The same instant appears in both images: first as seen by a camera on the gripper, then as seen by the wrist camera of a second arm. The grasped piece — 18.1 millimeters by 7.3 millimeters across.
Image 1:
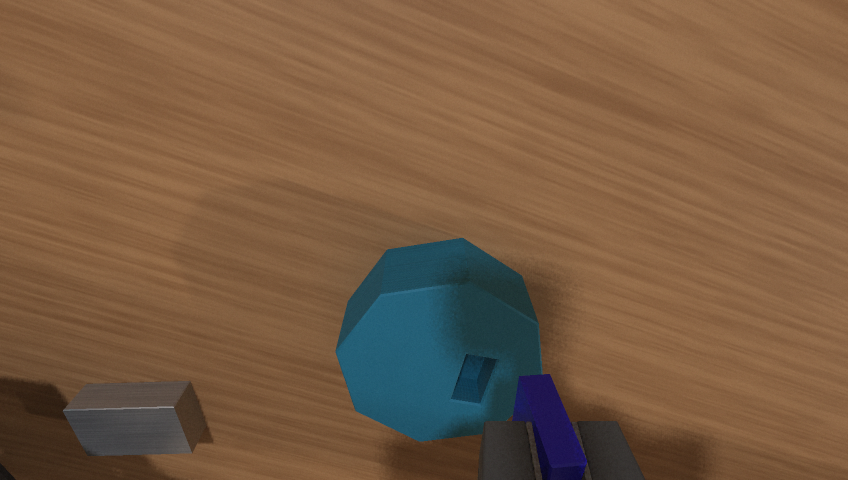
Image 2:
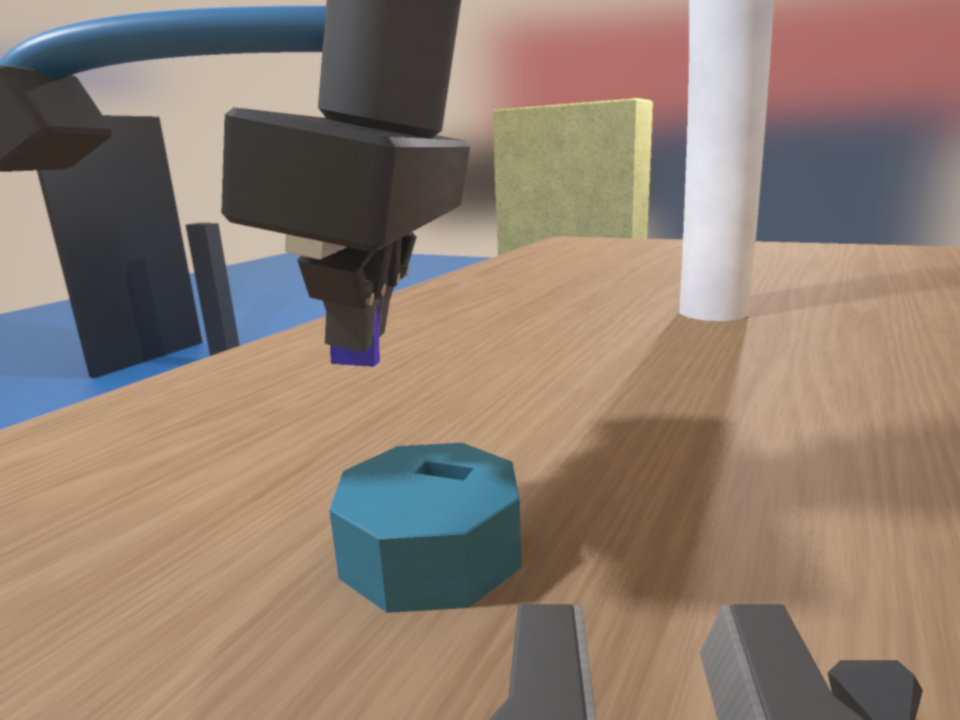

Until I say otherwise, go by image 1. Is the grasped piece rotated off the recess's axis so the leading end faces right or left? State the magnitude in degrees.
left, 5°
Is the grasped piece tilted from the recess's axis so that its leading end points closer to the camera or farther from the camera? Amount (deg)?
closer, 5°
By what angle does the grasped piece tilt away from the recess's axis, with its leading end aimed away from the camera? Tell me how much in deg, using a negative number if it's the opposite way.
-5
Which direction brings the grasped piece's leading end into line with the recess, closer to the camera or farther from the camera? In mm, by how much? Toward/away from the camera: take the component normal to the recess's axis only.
farther, 32.8 mm
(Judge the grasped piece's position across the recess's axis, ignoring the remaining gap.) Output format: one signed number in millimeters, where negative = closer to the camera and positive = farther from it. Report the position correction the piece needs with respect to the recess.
32.8
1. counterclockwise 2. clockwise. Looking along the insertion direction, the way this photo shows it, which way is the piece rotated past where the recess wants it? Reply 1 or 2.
1
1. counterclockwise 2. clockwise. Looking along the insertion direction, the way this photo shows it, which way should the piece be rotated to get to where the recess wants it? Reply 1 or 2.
2
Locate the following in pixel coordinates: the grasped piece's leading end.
[529, 400]
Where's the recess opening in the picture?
[473, 380]
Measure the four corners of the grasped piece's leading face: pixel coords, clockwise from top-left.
[520, 375], [547, 373], [537, 422], [512, 424]
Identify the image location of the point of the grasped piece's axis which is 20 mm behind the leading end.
[557, 479]
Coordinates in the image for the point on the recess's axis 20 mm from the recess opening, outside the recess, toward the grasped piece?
[479, 426]
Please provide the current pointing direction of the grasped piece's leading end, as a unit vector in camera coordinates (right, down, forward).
[-0.10, -0.52, 0.85]
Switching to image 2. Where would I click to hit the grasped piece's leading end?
[355, 363]
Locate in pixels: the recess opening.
[443, 469]
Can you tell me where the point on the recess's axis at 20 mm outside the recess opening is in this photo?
[440, 424]
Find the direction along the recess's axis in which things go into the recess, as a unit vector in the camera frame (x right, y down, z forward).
[0.04, 0.95, 0.32]
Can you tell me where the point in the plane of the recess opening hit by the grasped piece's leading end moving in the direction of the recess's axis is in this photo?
[365, 458]
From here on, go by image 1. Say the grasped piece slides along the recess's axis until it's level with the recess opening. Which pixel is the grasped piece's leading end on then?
[502, 299]
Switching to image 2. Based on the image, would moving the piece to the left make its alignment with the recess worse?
Yes
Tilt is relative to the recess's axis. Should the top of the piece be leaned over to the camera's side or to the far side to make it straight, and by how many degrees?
To the camera's side, 4 degrees.
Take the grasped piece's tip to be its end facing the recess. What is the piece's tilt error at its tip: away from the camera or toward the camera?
The tip is off by 4° toward the camera.
